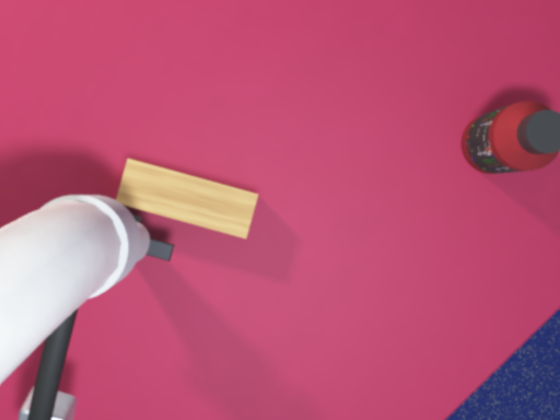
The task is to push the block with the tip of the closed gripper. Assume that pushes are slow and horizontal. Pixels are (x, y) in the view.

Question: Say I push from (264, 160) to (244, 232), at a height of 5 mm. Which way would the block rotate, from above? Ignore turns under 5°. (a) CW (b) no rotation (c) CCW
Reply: a
